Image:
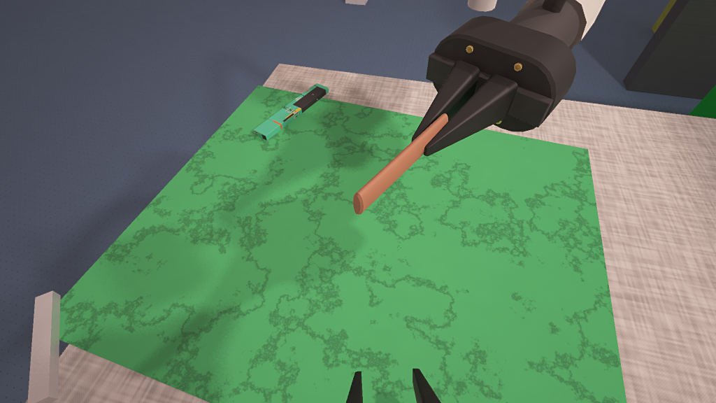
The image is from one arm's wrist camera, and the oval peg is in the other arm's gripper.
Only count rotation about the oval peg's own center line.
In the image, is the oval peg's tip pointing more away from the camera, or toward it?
toward
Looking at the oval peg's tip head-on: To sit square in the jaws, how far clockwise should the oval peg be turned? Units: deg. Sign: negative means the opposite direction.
-6
